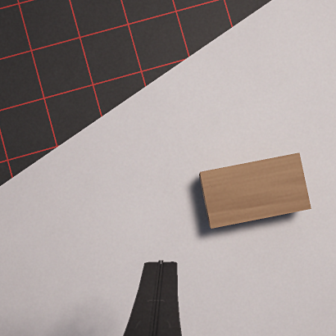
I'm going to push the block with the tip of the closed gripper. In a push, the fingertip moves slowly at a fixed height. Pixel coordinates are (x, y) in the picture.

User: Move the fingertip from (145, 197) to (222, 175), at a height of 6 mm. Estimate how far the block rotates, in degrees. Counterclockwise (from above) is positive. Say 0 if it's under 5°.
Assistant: -10
